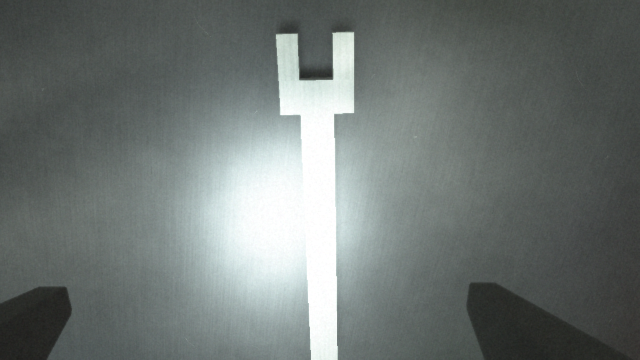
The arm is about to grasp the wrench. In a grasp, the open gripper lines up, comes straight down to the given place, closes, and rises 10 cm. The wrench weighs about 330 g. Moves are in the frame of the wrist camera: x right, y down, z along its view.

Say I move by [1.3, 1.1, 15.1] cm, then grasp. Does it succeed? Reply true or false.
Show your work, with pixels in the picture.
Open fingertips: [240, 246] and [403, 245]
Their height above the table: 0.5 cm
Way in: clear.
The fingers overlap it by 0.5 cm from their tips.
Width at the pads: 1.6 cm
Once gripped, the pads press on it head-on.
Weight: about 330 g
Center of mass: [319, 205], 2.7 cm horizontally from the middle of where it's gripped
The pads can hold that.
Answer: true
